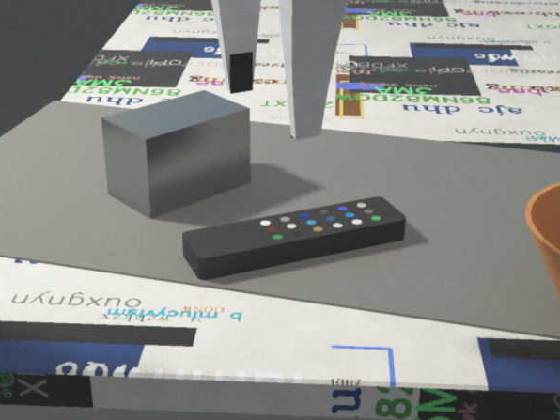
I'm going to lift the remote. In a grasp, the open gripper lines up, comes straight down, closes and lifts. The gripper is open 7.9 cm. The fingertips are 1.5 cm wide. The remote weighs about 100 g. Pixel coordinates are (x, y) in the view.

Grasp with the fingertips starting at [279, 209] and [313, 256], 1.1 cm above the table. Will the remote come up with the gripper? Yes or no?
Yes
